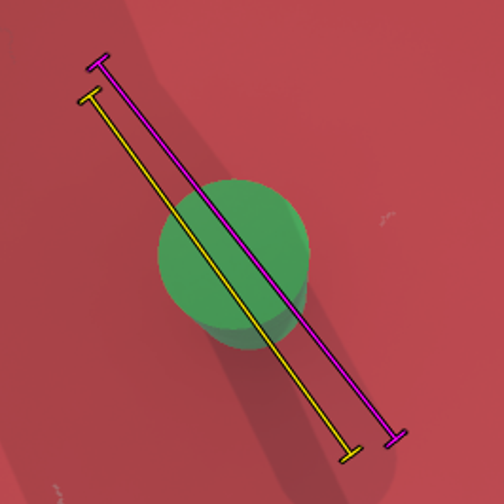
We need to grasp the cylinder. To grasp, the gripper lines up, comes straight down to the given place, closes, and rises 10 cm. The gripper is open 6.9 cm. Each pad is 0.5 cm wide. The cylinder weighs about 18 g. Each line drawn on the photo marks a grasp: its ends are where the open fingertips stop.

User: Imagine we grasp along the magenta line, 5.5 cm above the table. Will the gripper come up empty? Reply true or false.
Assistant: true
